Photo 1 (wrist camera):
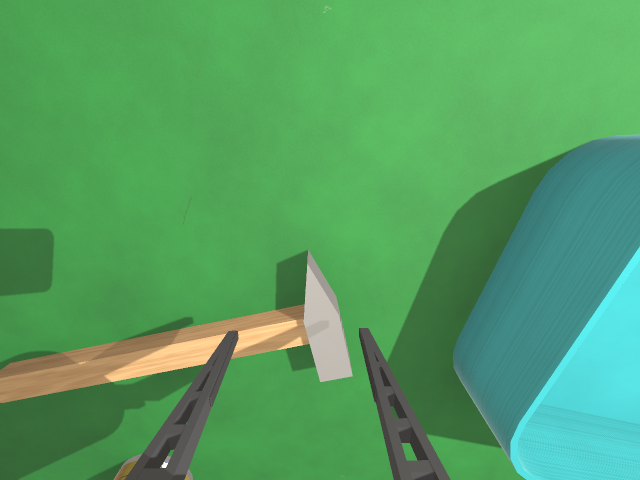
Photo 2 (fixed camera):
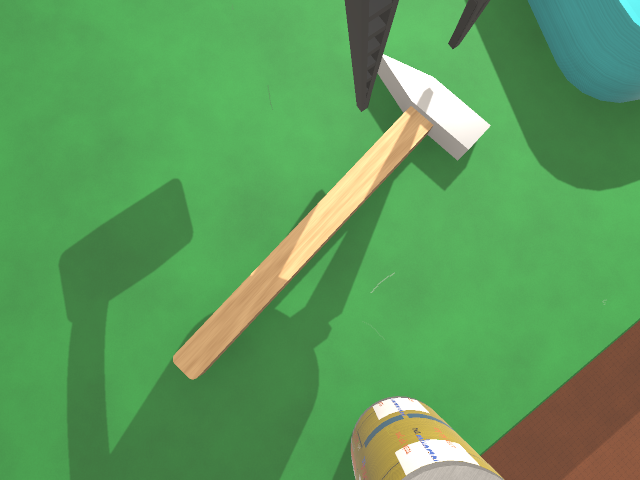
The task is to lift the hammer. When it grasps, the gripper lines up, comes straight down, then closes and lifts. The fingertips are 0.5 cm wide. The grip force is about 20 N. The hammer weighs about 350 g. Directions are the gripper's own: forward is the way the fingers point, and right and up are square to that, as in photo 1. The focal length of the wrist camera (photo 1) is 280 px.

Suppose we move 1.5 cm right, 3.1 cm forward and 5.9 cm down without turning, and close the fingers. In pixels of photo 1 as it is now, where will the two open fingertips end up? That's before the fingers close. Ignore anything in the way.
(278, 373) and (369, 371)

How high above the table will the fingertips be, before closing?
1.4 cm

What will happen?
A finger catches its edge, and pushes it aside.
